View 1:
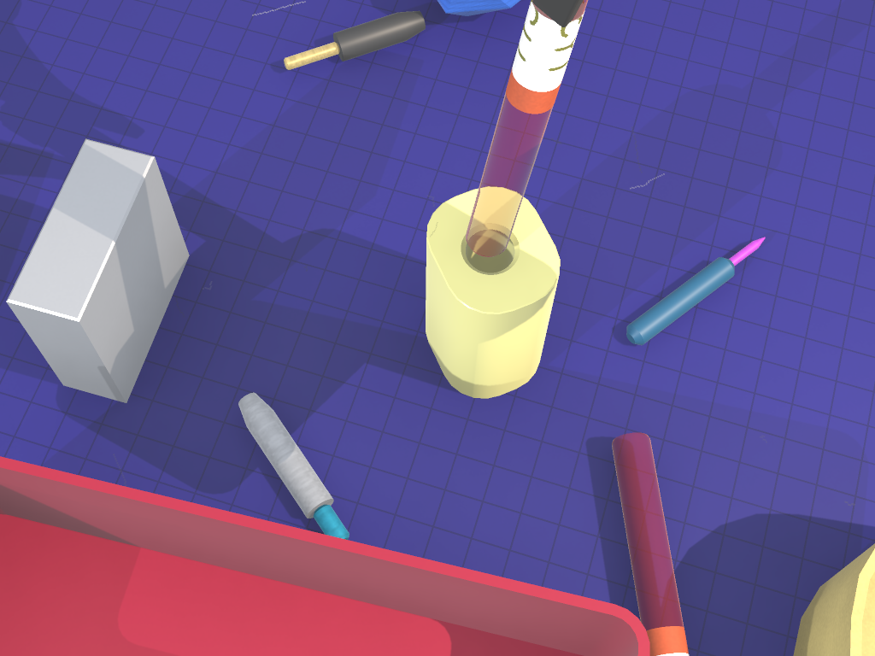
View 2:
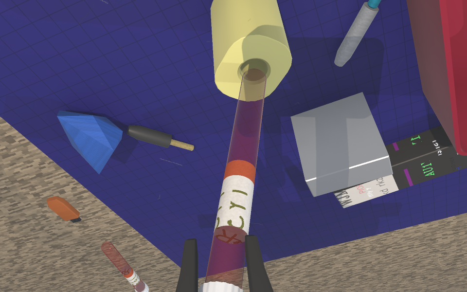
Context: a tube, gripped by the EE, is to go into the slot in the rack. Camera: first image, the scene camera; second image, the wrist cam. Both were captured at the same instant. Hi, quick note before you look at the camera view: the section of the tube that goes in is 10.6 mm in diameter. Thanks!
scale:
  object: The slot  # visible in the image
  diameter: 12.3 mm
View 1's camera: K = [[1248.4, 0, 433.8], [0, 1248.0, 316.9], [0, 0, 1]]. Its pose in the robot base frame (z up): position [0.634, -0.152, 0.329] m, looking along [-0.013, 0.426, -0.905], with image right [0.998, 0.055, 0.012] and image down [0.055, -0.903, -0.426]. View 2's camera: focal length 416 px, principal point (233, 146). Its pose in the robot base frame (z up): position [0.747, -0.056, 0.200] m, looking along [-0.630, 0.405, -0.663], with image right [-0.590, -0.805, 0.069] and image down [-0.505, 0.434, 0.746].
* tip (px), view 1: (486, 241)
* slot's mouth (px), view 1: (490, 248)
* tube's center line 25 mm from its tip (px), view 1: (505, 176)
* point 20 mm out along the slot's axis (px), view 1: (494, 208)
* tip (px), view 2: (254, 77)
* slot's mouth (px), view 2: (254, 71)
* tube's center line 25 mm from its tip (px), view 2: (248, 116)
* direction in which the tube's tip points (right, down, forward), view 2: [0.13, -0.73, 0.67]
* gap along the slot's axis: 2 mm
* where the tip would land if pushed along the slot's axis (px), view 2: (254, 74)
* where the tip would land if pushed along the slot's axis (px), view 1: (485, 245)
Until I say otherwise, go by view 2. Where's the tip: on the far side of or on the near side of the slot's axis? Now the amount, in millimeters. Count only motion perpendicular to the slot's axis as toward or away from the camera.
1 mm to the far side
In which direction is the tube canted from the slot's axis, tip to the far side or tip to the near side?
far side
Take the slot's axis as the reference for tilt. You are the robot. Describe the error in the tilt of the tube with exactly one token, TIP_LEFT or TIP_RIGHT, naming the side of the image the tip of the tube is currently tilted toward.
TIP_RIGHT
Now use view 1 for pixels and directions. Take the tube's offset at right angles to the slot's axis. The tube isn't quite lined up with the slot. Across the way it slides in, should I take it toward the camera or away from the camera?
toward
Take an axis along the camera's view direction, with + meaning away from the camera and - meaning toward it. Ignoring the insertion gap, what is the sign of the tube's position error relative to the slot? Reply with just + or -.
+
